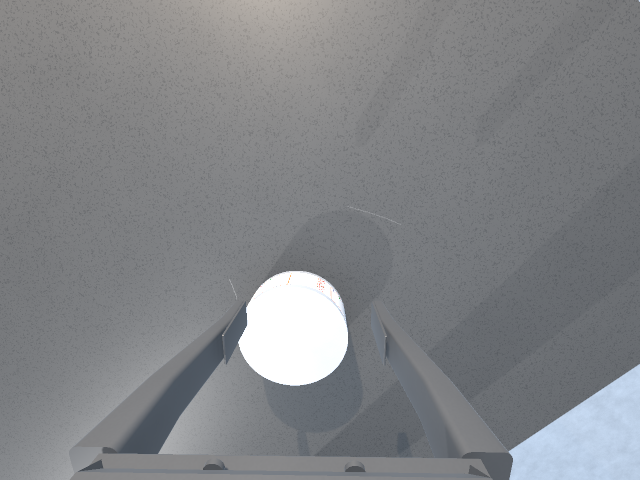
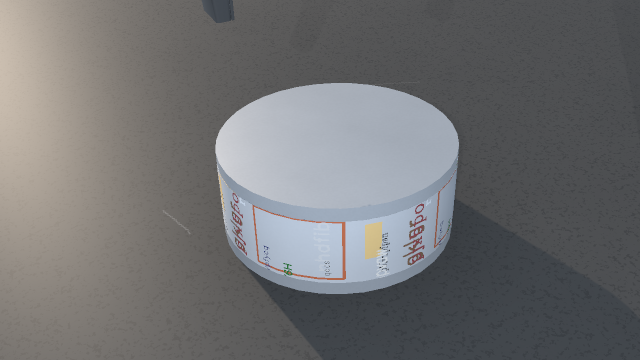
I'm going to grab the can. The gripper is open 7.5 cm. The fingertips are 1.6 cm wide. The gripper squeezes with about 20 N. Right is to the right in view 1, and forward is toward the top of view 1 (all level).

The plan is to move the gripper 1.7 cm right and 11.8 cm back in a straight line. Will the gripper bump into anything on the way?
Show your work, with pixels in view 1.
Path of the gripper's tip: (308, 313) to (334, 466)
Height above the table: 7.1 cm to 7.1 cm
Nothing is in the way.
Answer: No
